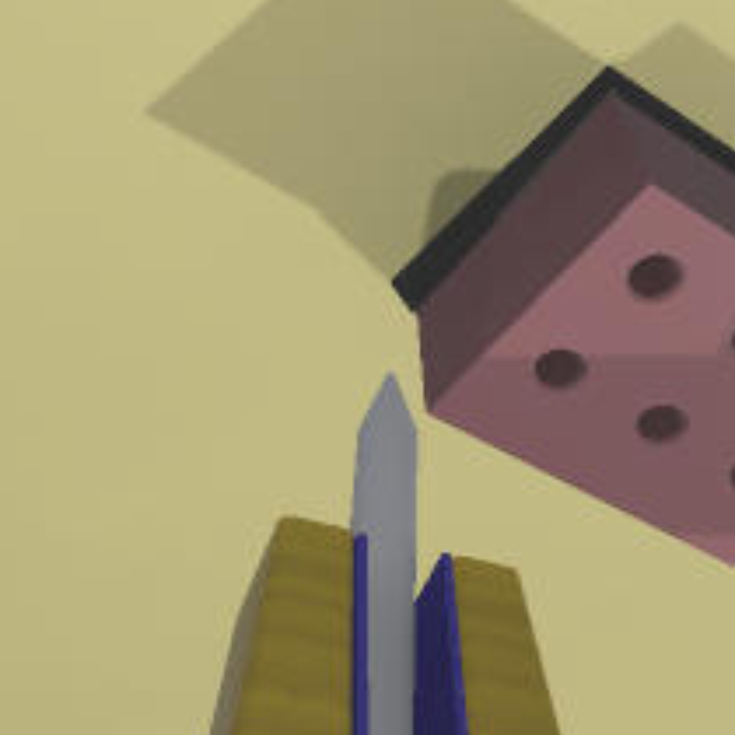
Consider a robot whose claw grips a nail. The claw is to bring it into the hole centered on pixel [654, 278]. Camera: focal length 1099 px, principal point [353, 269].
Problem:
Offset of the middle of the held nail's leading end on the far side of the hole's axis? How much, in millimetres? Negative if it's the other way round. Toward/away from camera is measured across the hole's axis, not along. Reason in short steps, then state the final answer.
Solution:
Tip at [390, 375], hole at [654, 278]
Gap along the axis ≈ 24.6 mm
Pushed straight in, it lands at [382, 227]
Its miss has a component of 108.5 px toward the camera
Scale that way ≈ 7.02 px/mm
Offset = 108.5 / 7.02 = 15.5 mm
Answer: -15.5

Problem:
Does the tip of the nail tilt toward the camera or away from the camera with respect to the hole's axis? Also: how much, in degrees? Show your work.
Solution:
If it were straight, the nail would be seen about 42° from end-on
It's seen about 41° from end-on
Its back end leans 42 - 41 = 1° toward the camera, so its tip points away from the camera
Answer: Away, 1 degree

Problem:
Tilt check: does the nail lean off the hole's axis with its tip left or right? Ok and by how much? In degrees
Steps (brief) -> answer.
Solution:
Tip at [390, 375]
30 mm back along its center line: [377, 649]
If it were straight, that would be at [405, 655]
The difference has a component of 24.3 px left
At about 13.66 px/mm, that's 24.3 / 13.66 = 1.8 mm
Its back end leans asin(1.8 / 30) = 3° that way, so its tip points right
Answer: Right, 3 degrees
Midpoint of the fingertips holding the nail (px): [375, 598]
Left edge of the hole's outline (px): [628, 284]
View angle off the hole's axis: 40 degrees
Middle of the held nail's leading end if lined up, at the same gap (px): [712, 429]
